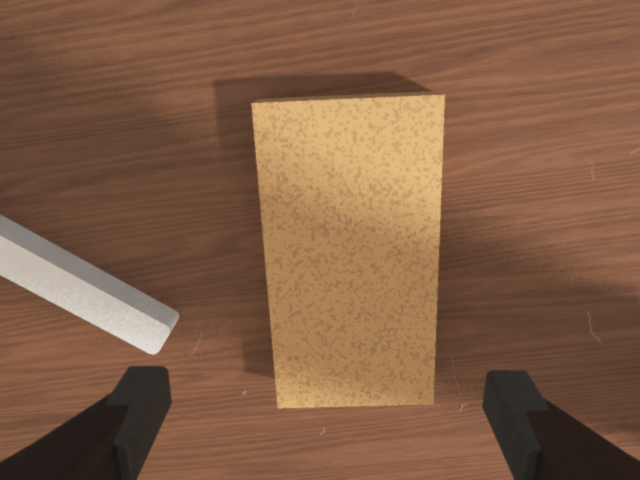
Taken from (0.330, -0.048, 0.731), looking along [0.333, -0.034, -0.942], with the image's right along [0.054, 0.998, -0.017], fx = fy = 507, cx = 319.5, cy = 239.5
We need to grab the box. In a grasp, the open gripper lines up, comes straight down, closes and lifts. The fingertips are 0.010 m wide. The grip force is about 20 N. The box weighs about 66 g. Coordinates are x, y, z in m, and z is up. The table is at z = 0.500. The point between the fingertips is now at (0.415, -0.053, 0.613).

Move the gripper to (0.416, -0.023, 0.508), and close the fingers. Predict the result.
A finger hits the box on the way in.

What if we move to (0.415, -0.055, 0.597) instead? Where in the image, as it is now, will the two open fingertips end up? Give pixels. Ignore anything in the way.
(179, 354) and (461, 357)

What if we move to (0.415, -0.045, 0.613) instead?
(198, 384) and (512, 388)
